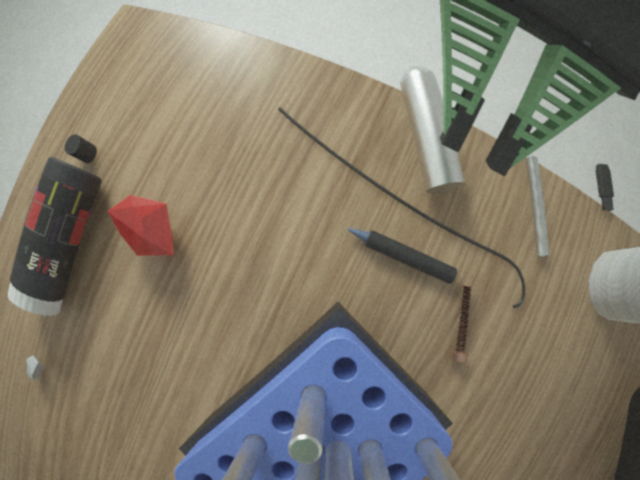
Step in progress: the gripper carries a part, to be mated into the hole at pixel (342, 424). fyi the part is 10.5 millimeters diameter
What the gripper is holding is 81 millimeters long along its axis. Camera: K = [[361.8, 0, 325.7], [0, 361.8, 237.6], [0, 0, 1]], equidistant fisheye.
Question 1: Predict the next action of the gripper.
Move the part 3 mm to the right and 7 mm nearer to the camera. Then slide it straight in.
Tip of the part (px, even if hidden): (338, 450)
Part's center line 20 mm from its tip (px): (339, 472)
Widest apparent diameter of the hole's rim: 24 px
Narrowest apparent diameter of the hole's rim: 21 px
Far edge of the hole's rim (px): (343, 435)
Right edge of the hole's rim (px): (354, 424)
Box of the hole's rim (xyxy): [330, 414, 354, 435]
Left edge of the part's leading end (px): (328, 450)
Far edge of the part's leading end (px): (338, 458)
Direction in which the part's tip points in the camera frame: [0.01, 0.11, 0.99]
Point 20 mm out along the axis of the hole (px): (343, 442)
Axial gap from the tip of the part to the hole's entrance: 12 mm
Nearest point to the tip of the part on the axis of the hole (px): (343, 435)
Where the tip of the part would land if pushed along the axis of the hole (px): (337, 439)
